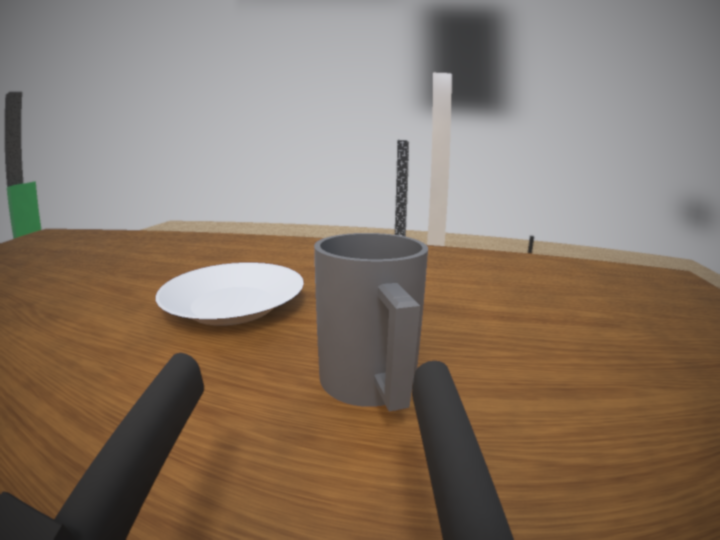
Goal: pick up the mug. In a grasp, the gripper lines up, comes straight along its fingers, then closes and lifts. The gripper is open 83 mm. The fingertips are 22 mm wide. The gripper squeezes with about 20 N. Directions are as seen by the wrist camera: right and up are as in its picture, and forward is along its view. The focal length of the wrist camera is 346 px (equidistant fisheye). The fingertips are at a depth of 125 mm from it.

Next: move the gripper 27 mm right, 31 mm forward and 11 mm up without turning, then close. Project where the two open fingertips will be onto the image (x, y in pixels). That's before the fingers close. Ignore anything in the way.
(283, 336) and (459, 336)

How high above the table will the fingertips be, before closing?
68 mm

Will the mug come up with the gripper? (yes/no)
no
